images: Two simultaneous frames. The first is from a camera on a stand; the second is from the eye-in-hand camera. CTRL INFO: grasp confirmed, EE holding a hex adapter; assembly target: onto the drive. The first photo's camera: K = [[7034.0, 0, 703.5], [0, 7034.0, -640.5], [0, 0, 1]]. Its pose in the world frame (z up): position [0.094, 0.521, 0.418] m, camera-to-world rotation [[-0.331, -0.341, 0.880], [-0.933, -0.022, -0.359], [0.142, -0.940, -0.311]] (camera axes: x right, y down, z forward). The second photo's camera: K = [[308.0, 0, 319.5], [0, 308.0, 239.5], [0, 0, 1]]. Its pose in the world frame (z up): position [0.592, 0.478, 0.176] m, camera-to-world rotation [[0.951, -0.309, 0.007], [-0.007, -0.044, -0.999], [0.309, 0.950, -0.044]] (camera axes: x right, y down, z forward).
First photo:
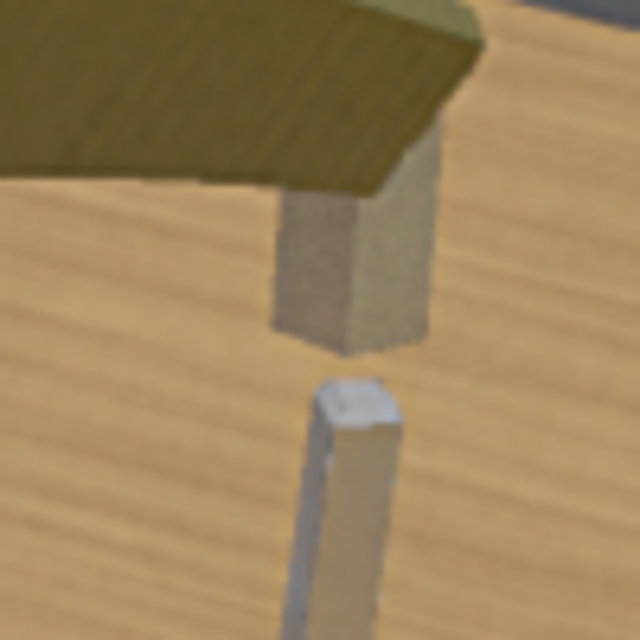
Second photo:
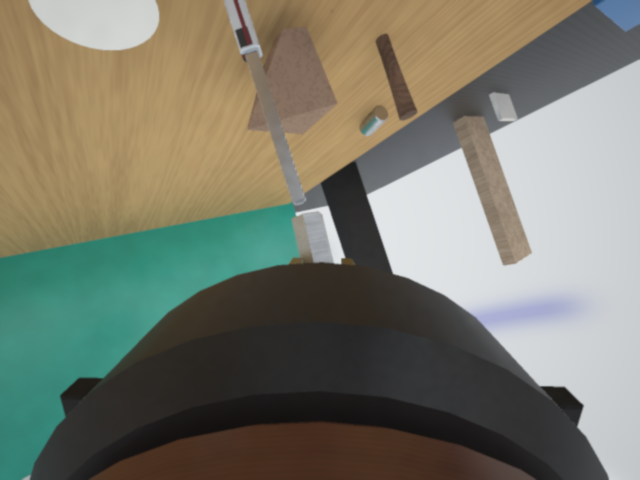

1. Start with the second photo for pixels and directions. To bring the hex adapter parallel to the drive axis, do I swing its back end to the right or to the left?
Right

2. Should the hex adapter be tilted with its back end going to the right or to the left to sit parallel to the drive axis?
Right

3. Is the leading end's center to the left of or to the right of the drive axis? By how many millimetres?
Right, 1.3 mm

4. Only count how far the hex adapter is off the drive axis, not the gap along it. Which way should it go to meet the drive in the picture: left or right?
Left

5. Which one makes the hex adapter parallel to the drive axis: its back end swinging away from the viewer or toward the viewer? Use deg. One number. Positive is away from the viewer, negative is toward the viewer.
5

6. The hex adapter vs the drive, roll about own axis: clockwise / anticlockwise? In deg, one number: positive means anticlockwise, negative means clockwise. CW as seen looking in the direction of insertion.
-19
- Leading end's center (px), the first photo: (350, 311)
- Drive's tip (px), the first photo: (360, 390)
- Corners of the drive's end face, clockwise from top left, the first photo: (322, 377), (381, 375), (399, 404), (340, 406)
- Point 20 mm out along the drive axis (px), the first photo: (391, 173)
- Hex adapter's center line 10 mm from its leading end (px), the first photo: (358, 209)
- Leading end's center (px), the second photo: (307, 215)
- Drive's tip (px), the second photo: (300, 203)
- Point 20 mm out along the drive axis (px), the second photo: (313, 244)
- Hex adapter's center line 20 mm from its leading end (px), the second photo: (316, 258)
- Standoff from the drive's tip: 6.7 mm
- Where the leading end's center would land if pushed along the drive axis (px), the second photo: (302, 202)
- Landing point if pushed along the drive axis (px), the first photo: (339, 383)

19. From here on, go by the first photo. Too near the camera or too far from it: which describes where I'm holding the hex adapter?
Too far from it.
